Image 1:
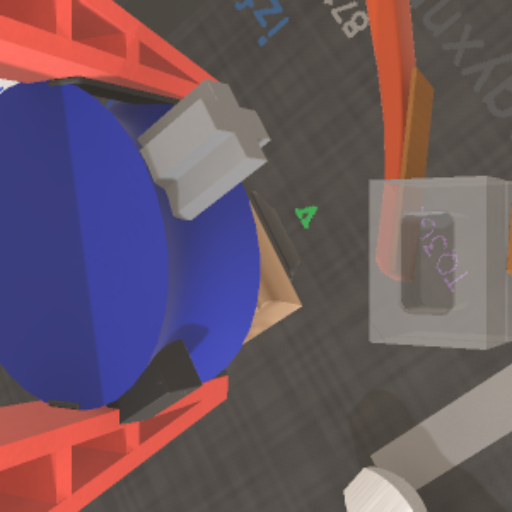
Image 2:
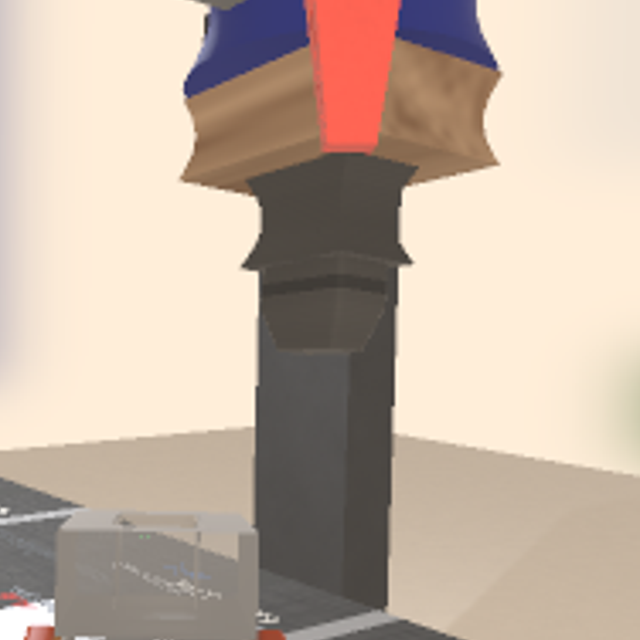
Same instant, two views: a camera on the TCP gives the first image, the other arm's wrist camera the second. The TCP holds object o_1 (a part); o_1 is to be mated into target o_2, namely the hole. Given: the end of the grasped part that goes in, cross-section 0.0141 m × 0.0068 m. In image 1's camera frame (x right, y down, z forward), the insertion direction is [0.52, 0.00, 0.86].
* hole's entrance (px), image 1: (425, 262)
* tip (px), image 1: (276, 241)
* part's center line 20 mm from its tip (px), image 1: (195, 241)
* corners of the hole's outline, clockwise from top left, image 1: (400, 212), (452, 211), (452, 313), (400, 311)
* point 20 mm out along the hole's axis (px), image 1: (375, 264)
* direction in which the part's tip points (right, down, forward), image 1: [0.55, 0.00, 0.83]
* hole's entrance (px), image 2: (158, 520)
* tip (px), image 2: (318, 351)
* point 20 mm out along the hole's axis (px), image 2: (162, 339)
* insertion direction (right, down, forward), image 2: [-0.02, 1.00, -0.08]
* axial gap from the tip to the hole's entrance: 18.8 mm
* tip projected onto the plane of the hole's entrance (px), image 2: (316, 526)
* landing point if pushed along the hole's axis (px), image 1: (331, 241)
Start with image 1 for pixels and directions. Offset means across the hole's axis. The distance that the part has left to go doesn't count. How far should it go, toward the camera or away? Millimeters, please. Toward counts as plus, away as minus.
+16.7 mm
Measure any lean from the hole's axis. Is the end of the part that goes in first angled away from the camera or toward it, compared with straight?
toward
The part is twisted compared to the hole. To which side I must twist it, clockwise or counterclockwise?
Clockwise
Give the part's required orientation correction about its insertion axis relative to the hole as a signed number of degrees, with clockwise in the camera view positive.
30.8°
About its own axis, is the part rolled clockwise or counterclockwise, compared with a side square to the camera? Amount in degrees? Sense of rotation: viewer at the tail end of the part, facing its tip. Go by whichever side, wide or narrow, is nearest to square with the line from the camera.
30.8° counterclockwise
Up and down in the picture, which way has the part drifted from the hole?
Up
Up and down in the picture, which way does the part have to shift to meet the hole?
Down
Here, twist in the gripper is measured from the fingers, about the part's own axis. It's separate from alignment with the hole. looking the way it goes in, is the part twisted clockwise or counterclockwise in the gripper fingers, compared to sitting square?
counterclockwise
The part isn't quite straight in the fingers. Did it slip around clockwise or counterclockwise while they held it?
It slipped around counterclockwise, 30.8 degrees.
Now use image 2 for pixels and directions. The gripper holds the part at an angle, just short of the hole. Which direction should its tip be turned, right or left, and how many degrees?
Right, 2.5 degrees
